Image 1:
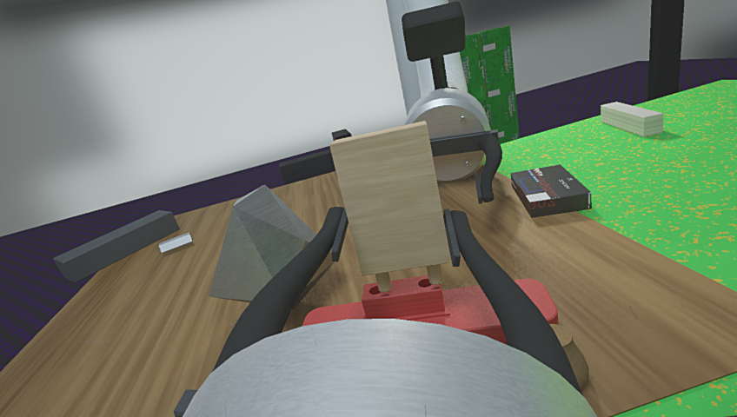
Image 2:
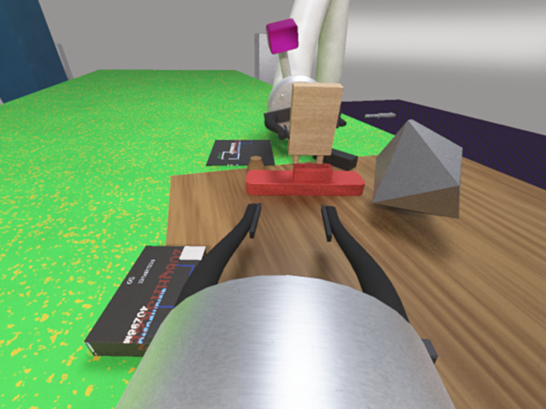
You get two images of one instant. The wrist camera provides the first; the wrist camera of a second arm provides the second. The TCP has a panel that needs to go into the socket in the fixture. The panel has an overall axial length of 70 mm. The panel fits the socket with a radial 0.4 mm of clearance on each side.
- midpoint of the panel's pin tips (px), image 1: (410, 285)
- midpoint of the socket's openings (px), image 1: (400, 286)
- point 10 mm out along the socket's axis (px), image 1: (396, 268)
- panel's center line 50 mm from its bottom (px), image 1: (388, 180)
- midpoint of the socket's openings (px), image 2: (313, 166)
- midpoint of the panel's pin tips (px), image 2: (307, 162)
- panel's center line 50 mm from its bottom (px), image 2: (314, 110)
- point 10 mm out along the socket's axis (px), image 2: (314, 156)
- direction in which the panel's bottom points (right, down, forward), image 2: [-0.03, 0.78, 0.62]
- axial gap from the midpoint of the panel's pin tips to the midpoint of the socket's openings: 2.2 mm
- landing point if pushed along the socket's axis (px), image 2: (307, 164)
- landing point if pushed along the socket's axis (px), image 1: (411, 289)
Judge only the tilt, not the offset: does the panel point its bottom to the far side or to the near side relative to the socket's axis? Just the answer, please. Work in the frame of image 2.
far side
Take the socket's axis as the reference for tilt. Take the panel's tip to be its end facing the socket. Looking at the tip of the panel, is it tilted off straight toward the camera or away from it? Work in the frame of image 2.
Away
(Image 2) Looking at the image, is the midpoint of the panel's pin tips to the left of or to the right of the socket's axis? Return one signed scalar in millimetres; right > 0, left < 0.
-5.8
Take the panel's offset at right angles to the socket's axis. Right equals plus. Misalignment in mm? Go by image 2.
-5.8 mm
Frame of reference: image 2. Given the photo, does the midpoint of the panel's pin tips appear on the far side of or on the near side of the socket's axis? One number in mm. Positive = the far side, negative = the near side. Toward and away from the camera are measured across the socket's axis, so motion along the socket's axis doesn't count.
2.6
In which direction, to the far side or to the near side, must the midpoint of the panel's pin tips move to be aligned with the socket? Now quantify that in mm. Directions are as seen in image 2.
near side, 2.6 mm
